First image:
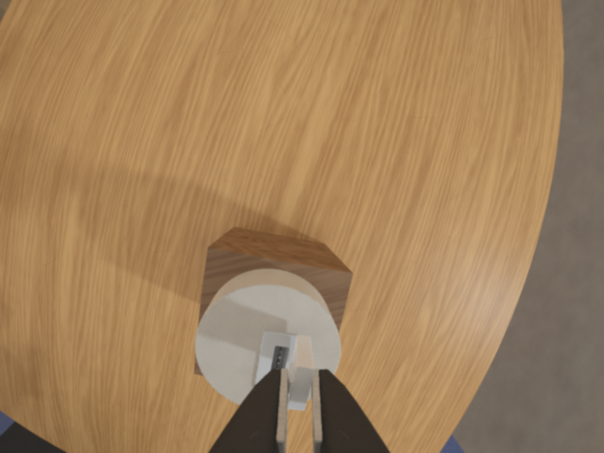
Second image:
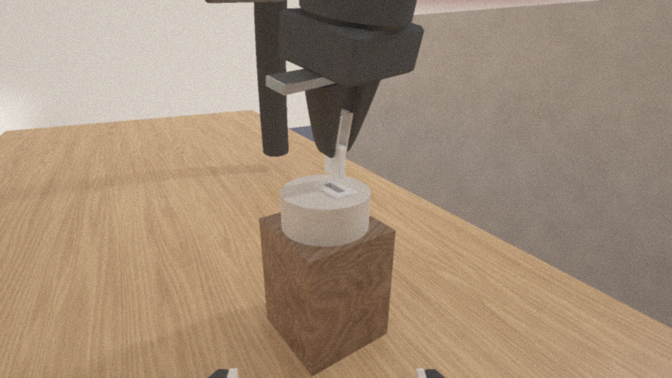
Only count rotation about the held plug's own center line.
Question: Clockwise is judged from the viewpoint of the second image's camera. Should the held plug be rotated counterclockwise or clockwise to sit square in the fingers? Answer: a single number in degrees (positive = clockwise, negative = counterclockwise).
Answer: -10
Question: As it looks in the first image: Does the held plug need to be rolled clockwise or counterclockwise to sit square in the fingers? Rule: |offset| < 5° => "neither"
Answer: counterclockwise
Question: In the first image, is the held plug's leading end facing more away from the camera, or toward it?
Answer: away
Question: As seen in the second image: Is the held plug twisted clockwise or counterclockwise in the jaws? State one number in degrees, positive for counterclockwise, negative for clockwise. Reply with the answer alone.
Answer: -10
